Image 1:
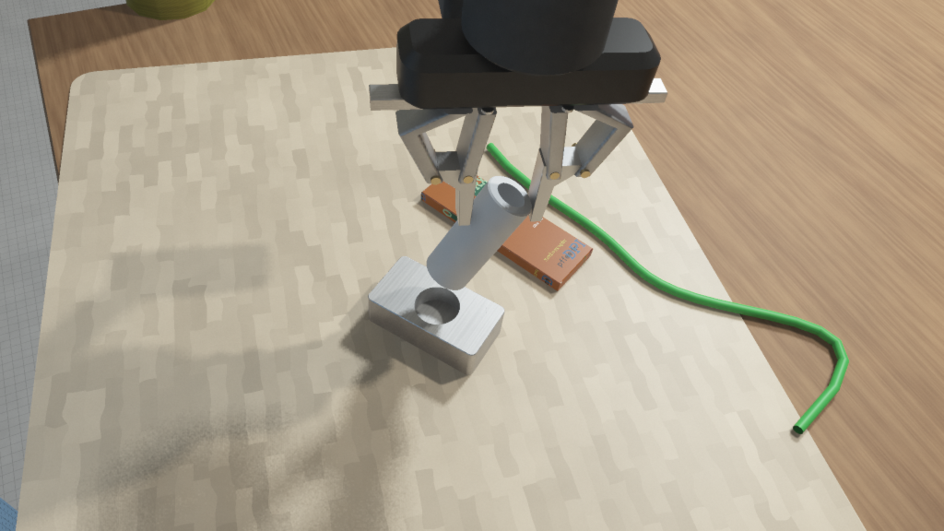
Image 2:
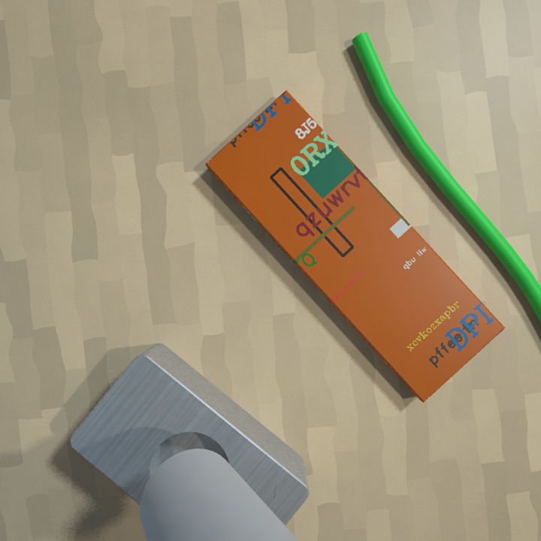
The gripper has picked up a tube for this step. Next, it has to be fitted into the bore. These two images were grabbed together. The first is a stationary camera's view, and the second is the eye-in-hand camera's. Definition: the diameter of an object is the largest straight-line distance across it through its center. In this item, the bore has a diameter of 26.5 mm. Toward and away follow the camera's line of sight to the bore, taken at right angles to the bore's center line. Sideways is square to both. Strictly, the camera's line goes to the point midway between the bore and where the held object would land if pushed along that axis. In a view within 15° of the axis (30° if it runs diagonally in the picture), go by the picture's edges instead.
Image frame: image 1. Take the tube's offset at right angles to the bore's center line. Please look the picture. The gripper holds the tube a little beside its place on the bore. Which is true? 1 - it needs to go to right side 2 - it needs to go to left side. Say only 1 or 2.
2
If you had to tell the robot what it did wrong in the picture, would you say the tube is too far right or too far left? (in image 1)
I'd say it's too far right.
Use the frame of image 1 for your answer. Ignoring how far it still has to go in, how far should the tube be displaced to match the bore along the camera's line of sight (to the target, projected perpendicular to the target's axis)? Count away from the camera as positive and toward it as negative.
-5.8 mm
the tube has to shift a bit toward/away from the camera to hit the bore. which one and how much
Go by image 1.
toward, 5.8 mm
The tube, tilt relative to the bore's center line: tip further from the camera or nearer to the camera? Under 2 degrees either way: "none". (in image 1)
nearer
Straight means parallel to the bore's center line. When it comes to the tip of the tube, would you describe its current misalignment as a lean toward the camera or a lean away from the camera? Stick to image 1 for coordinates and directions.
Toward
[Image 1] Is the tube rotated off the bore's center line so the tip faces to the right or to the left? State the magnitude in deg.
left, 25 degrees
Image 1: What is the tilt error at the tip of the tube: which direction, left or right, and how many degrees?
Left, 25°
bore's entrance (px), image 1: (437, 305)
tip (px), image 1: (447, 270)
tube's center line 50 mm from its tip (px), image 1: (495, 213)
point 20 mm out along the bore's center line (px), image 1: (439, 285)
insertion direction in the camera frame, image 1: [-0.09, 0.61, 0.78]
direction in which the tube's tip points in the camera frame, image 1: [-0.51, 0.59, 0.63]
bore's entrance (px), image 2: (189, 472)
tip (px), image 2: (190, 498)
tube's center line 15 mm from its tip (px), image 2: (207, 528)
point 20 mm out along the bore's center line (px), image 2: (176, 505)
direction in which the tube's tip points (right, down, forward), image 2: [-0.43, 0.02, 0.90]
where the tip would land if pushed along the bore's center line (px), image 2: (204, 457)
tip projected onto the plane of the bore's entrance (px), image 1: (444, 297)
